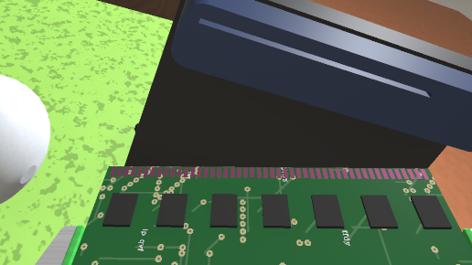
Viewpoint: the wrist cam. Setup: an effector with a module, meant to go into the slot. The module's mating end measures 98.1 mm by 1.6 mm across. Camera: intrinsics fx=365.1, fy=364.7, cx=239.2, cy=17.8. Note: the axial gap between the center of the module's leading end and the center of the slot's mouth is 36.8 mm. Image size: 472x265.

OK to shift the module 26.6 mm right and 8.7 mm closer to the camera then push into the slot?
No. Tilt the module's tail end 2° closer to the camera, pivoting on its leading end. Twist it 20° clockwise, as seen from its tail end. Then make that move, and push it straight in.
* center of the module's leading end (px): (268,168)
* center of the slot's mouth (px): (322,60)
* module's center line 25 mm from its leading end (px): (275,253)
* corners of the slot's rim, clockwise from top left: (206,20), (428,92), (425,96), (204,24)
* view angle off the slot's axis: 36°
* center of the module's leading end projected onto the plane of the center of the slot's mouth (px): (260,93)
